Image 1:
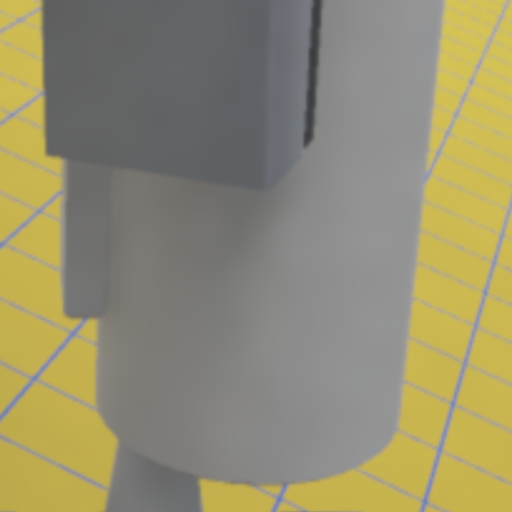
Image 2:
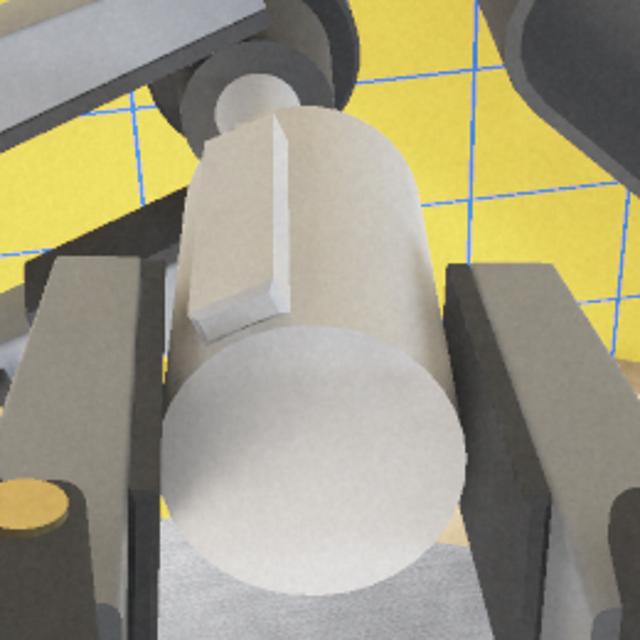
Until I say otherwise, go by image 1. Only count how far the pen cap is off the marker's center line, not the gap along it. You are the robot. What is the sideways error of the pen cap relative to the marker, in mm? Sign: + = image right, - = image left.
+6 mm

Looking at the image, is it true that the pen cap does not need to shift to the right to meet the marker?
Yes

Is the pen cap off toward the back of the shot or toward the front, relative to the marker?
Toward the back

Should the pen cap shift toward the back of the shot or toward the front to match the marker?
Toward the front

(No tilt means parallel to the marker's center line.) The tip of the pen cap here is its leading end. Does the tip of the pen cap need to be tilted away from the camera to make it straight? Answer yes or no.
no
